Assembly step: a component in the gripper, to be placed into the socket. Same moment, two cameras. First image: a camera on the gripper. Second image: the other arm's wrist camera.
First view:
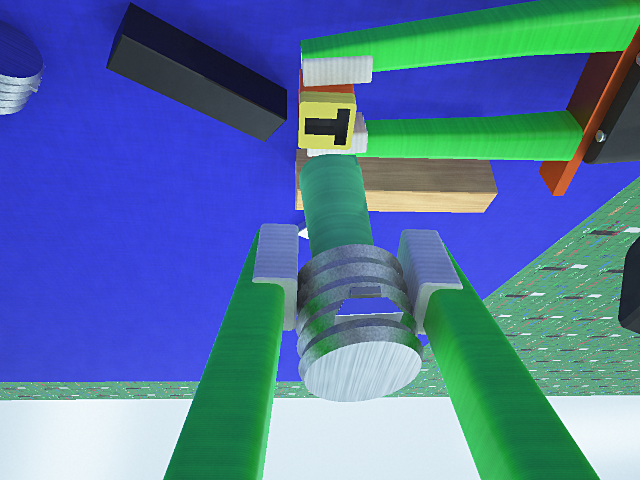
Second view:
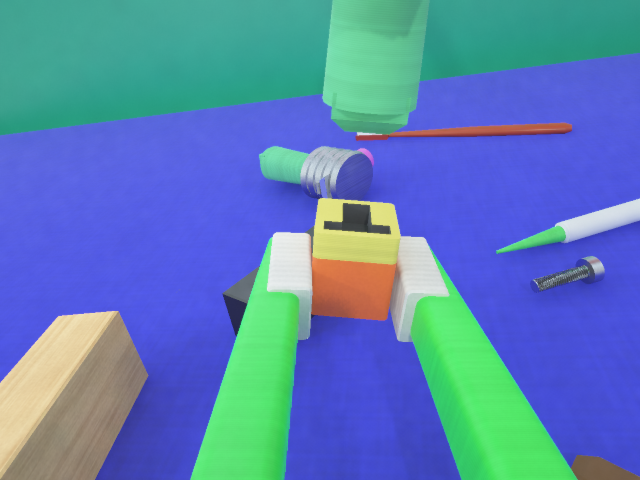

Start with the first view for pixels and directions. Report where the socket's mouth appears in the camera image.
(326, 126)
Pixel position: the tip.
(328, 167)
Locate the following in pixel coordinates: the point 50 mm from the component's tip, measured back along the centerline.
(348, 288)
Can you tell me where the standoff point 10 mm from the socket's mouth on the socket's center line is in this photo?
(327, 143)
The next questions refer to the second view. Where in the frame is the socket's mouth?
(356, 217)
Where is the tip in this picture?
(366, 125)
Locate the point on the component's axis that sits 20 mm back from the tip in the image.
(377, 30)
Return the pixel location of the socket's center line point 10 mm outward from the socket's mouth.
(360, 179)
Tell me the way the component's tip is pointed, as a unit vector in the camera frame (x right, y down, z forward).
[-0.06, 0.84, 0.53]
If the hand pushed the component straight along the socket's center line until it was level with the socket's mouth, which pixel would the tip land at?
(356, 216)
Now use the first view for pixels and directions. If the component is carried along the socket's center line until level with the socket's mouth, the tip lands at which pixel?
(325, 127)
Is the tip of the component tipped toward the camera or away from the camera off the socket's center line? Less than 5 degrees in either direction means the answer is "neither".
neither
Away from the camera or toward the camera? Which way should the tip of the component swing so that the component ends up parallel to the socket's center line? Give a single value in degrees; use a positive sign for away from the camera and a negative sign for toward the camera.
0
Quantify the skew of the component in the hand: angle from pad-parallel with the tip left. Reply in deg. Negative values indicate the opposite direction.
+5
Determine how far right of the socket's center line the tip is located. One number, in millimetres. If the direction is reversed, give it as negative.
-0.4
